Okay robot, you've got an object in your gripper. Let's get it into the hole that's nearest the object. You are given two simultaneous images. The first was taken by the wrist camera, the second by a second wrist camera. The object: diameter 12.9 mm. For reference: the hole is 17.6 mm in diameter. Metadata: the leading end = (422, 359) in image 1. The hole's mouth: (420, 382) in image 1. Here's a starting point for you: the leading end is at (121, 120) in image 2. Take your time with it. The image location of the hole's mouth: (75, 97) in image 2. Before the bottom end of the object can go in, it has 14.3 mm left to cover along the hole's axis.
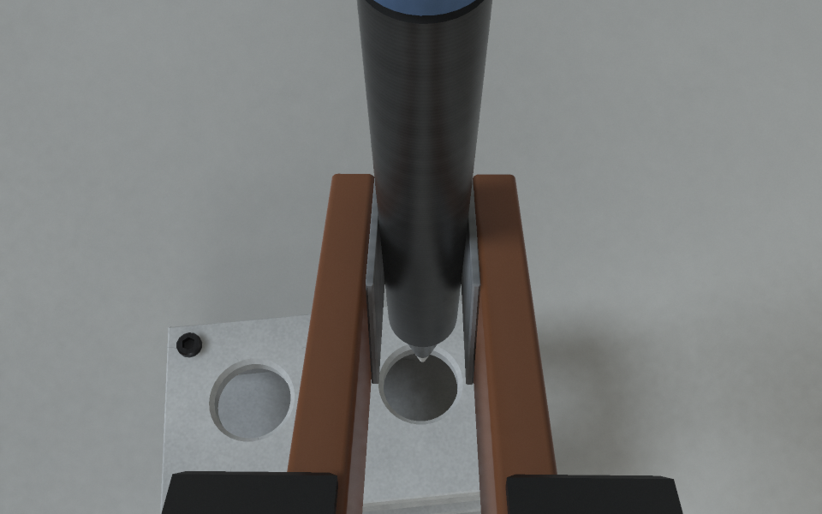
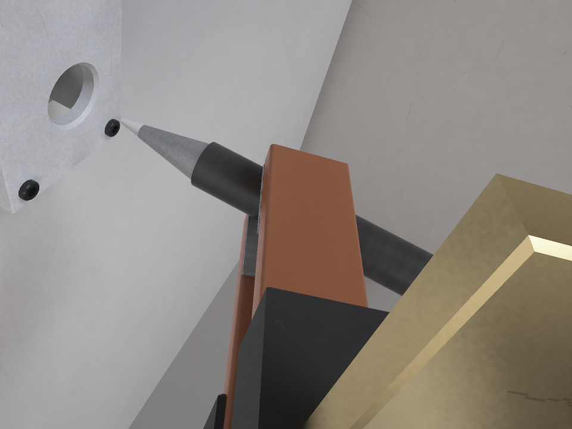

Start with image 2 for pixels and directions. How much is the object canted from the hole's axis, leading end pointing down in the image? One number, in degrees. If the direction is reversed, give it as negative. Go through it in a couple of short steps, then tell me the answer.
Leading end at (121, 120)
50 mm back along its center line: (286, 206)
If it were straight, that would be at (285, 207)
The difference has a component of 1.0 px up in the image
At about 3.88 px/mm, that's 1.0 / 3.88 = 0.3 mm
Its rear end leans asin(0.3 / 50) = 0° that way
Answer: 0
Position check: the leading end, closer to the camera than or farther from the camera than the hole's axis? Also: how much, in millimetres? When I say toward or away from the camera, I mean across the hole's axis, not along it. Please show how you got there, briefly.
Image 2: leading end at (121, 120), hole at (75, 97)
Image 1: leading end at (422, 359), hole at (420, 382)
Let g be the gap along the axis, d the offset away from image 2's camera, and s the offset downward in image 2
s ≈ -0.2 mm
In image 2 it looks 12.5 mm out along the axis: 0.84 g + 0.54 d = 12.5
In image 1 it looks 0.3 mm across the axis (right is positive): 0.63 d + 0.78 s = 0.3
Solving: g = 14.4 mm, d = 0.7 mm
Answer: farther, 0.7 mm
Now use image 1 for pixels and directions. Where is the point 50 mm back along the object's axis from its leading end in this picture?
(423, 256)
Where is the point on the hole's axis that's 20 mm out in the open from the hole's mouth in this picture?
(421, 353)
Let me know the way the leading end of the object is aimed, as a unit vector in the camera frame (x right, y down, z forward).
[0.01, 0.44, 0.90]
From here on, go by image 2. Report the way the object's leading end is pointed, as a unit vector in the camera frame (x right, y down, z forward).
[-0.88, -0.46, 0.10]
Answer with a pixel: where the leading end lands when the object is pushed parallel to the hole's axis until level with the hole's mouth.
(77, 97)
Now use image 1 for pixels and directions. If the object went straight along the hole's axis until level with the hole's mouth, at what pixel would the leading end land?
(422, 379)
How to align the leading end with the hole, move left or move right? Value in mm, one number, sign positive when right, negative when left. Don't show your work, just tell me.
-0.3
